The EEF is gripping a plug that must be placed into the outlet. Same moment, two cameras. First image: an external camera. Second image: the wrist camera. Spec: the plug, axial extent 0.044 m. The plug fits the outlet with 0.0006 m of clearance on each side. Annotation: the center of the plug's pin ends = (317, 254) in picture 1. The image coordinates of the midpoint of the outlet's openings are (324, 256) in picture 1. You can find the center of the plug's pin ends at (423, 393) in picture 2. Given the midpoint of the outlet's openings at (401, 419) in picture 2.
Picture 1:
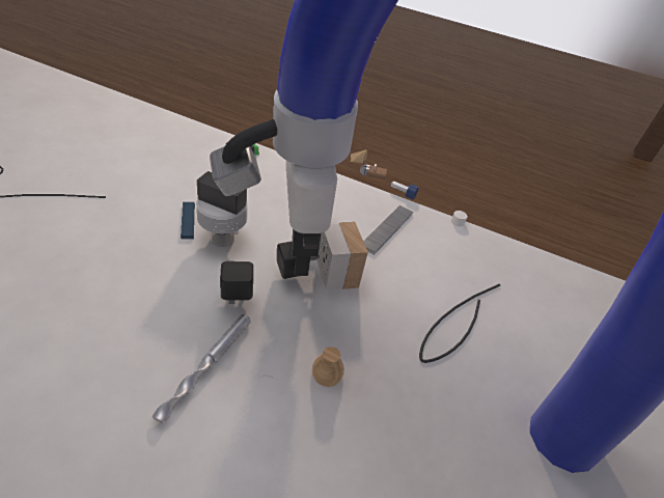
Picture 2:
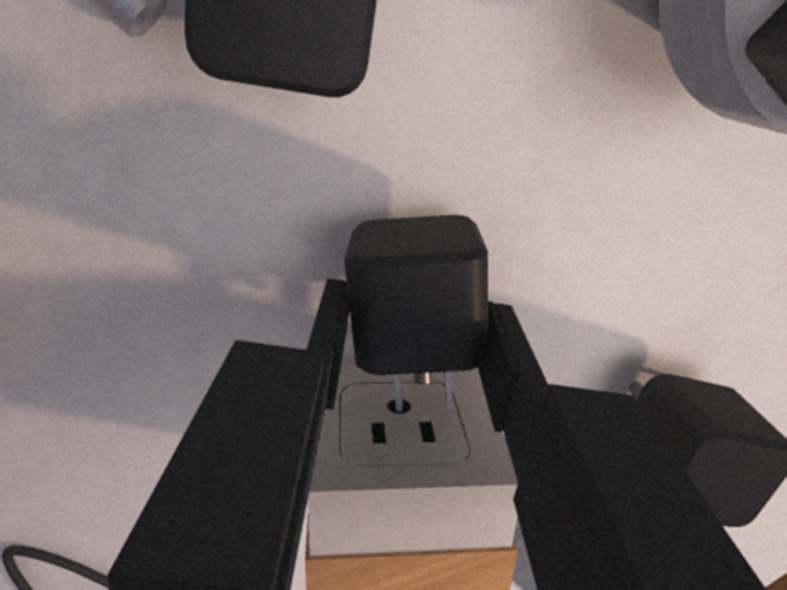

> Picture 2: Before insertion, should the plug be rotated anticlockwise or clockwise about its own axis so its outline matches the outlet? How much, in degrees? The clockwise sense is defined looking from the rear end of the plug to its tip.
6° anticlockwise
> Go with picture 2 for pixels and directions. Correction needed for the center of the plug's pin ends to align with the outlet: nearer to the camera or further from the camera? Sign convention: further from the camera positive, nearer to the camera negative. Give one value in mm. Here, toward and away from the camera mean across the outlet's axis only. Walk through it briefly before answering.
Picture 2: tip at (423, 393), outlet at (401, 419)
Picture 1: tip at (317, 254), outlet at (324, 256)
Let g be the gap along the axis, d the offset away from picture 2's camera, and s the offset to the right in picture 2
s ≈ 5.6 mm
In picture 2 it looks 7.3 mm out along the axis: 0.79 g + 0.62 d - 0.01 s = 7.3
In picture 1 it looks -2.6 mm across the axis (down is positive): 0.59 d - 0.81 s = -2.6
Solving: g = 6.7 mm, d = 3.3 mm
Answer: -3.3
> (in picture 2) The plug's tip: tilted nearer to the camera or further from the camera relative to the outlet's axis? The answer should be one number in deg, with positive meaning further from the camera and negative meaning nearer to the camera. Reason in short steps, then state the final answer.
If it were straight, the plug would be seen about 55° from end-on
It's seen about 57° from end-on
Its rear end leans 57 - 55 = 2° further from the camera, so its tip points nearer to the camera
Answer: -2
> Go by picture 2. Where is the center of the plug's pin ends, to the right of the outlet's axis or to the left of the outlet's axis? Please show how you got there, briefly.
Tip at (423, 393), outlet at (401, 419)
Gap along the axis ≈ 6.8 mm
Pushed straight in, it lands at (422, 413)
Its miss has a component of 20.6 px to the right
Scale that way ≈ 3.71 px/mm
Offset = 20.6 / 3.71 = 5.6 mm
Answer: right
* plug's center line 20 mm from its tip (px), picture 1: (300, 257)
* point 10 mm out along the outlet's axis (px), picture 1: (315, 256)
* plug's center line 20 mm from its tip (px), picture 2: (419, 325)
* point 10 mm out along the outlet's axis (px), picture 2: (402, 388)
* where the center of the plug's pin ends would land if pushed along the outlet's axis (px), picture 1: (323, 254)
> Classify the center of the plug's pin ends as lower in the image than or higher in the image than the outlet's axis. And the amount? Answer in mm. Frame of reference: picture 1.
2.6 mm higher
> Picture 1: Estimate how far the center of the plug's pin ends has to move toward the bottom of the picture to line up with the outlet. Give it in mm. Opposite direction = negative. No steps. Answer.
2.6
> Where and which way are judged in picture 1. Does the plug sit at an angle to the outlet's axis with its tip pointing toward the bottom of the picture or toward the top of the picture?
up
